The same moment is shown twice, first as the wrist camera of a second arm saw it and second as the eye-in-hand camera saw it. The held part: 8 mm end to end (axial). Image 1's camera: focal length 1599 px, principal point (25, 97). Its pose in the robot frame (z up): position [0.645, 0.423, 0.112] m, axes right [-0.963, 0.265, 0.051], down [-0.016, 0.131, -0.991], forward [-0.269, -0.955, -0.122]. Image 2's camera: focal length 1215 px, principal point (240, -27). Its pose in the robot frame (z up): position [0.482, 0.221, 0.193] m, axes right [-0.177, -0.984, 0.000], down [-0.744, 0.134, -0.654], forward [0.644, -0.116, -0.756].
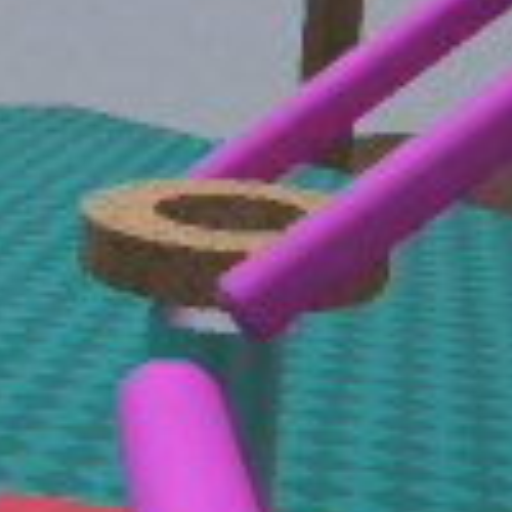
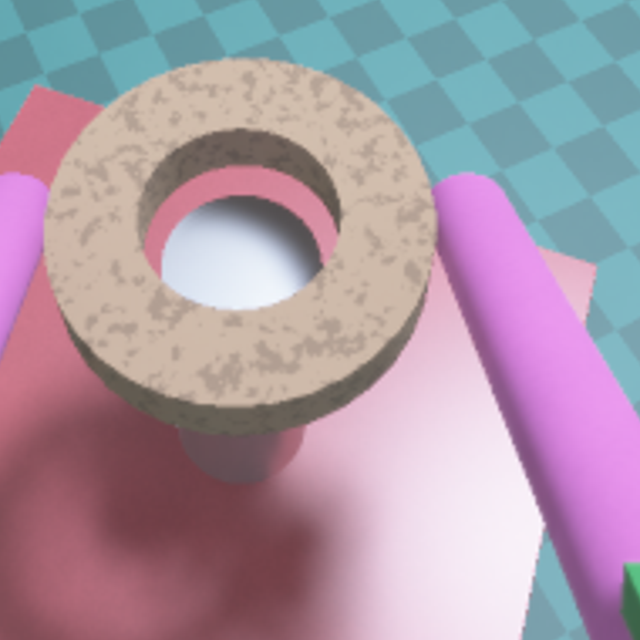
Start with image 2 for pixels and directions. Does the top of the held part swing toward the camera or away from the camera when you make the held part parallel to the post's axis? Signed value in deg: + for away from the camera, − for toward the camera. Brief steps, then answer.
Bottom at (241, 249)
10 mm back along its center line: (238, 206)
If it were straight, that would be at (241, 207)
The difference has a component of 0.9 px away from the camera
At about 7.66 px/mm, that's 0.9 / 7.66 = 0.1 mm
Its top leans asin(0.1 / 10) = 1° that way, so its bottom points toward the camera
=> -1
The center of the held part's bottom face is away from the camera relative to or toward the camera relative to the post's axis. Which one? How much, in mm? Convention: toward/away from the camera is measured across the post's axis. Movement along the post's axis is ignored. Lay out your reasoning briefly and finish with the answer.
Image 2: bottom at (241, 249), post at (242, 265)
Image 1: bottom at (230, 268), post at (217, 313)
Let g be the gap along the axis, d the offset away from image 2's camera, and s the offset to the right in image 2
s ≈ -0.1 mm
In image 2 it looks 1.9 mm out along the axis: 0.46 g + 0.89 d = 1.9
In image 1 it looks 6.8 mm out along the axis: 0.97 g - 0.05 d + 0.24 s = 6.8
Solving: g = 7.0 mm, d = -1.5 mm
=> toward, 1.5 mm
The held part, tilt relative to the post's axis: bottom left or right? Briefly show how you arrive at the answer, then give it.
Bottom at (241, 249)
10 mm back along its center line: (238, 206)
If it were straight, that would be at (241, 207)
The difference has a component of 3.6 px left
At about 8.69 px/mm, that's 3.6 / 8.69 = 0.4 mm
Its top leans asin(0.4 / 10) = 2° that way, so its bottom points right
=> right
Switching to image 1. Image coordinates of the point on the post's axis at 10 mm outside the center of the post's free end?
(221, 247)
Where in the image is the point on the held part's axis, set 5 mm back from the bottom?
(232, 235)
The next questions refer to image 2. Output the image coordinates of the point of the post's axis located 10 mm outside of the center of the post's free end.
(242, 226)
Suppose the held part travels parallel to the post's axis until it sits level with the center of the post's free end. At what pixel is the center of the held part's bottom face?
(241, 276)
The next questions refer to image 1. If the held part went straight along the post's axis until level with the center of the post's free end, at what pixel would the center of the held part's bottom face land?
(227, 314)
